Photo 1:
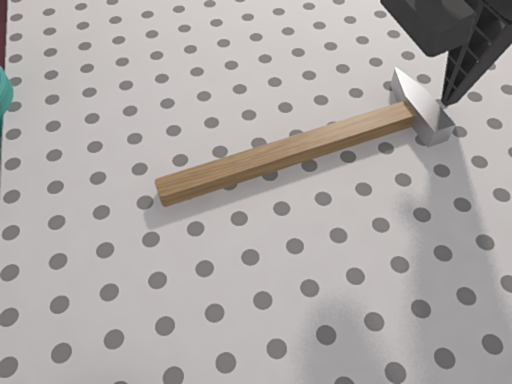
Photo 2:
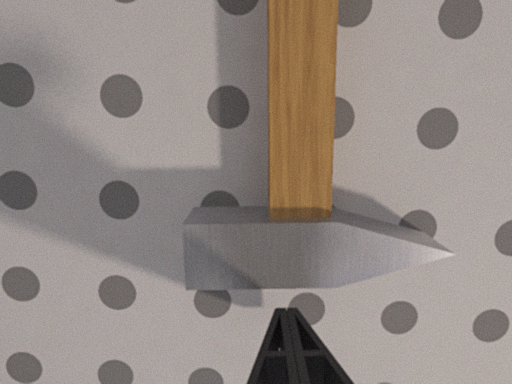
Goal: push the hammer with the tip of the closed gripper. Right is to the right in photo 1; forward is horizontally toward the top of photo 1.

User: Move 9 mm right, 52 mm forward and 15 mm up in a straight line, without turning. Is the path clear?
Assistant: Yes
